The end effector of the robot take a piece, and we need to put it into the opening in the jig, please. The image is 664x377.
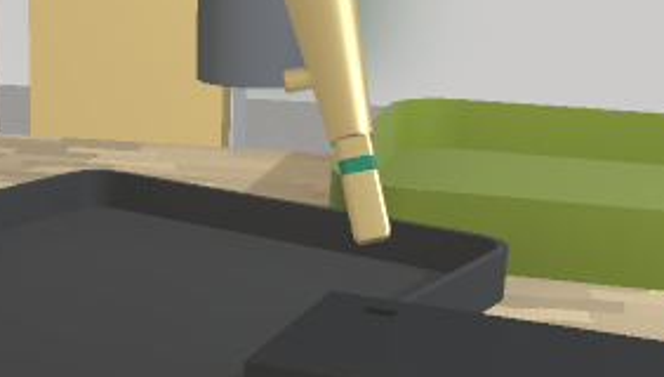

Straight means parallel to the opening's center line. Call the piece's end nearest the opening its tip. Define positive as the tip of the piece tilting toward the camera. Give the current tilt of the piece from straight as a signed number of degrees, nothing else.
30
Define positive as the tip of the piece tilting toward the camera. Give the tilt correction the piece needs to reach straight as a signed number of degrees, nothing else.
-30
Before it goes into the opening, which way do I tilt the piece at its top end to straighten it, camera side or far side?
Camera side
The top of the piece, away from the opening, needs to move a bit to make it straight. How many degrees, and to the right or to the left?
16° to the right
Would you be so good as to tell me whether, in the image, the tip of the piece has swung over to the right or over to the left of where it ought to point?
It has swung 16° over to the right.
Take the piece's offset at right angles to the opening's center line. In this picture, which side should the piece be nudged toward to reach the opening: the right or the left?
It should be nudged toward the right.
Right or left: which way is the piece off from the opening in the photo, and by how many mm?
Left, 1 mm
